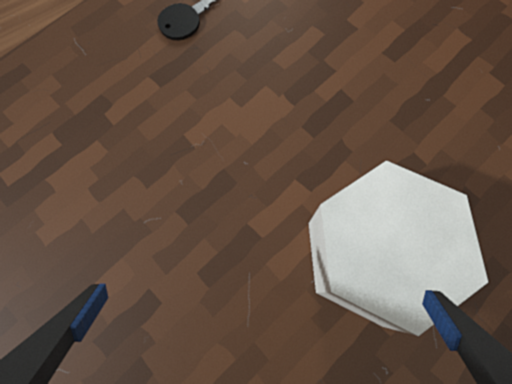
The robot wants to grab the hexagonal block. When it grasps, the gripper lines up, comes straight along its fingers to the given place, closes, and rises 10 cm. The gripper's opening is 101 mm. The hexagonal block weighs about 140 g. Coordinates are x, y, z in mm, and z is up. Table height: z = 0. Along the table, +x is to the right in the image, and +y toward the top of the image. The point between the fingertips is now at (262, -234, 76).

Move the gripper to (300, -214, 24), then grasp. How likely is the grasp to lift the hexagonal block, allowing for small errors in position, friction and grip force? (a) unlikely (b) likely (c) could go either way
a

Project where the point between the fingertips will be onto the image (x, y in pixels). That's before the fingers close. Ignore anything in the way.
(343, 249)

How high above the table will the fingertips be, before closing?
24 mm
